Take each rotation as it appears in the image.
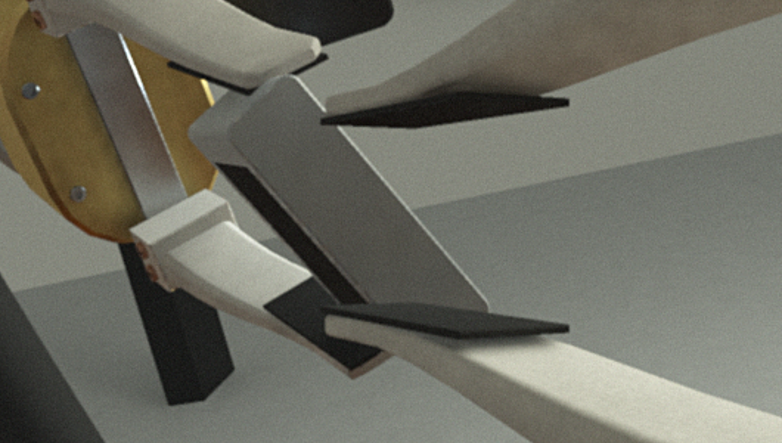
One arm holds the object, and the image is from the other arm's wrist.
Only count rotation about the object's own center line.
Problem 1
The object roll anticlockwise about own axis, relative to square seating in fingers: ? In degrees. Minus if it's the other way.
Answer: 18

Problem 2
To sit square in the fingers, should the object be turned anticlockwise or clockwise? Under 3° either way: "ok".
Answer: clockwise
